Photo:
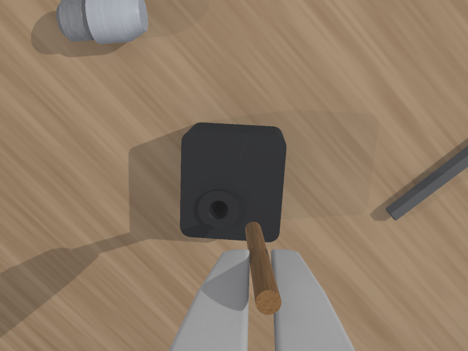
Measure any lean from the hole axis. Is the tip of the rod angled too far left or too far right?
Too far left
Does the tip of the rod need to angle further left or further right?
Further right
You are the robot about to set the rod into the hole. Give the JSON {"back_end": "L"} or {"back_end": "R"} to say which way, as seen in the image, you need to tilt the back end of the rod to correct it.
{"back_end": "L"}
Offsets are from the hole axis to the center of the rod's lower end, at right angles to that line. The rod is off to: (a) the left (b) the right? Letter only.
b
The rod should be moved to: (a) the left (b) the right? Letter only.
a
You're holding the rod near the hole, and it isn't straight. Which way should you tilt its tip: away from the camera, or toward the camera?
toward
